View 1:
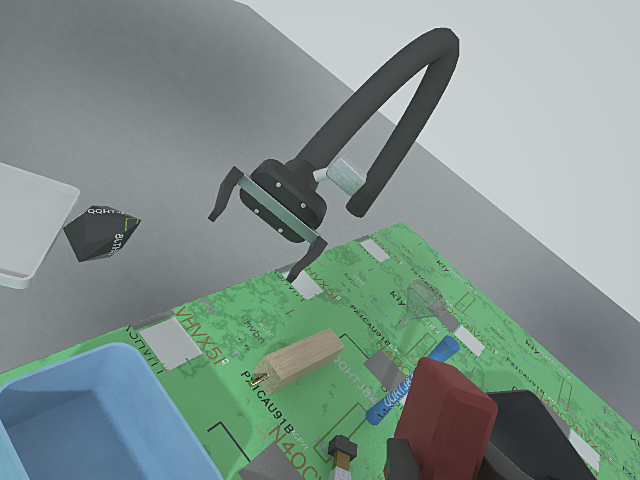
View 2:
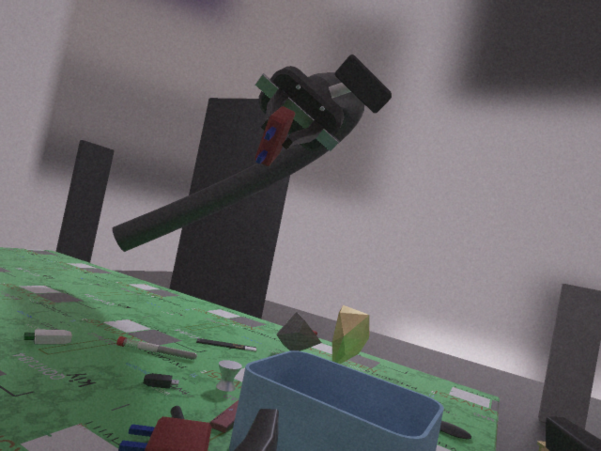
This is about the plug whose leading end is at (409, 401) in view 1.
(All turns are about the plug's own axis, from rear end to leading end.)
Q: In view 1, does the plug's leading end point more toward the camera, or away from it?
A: away
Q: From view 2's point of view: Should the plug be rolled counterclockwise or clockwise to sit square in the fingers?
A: clockwise
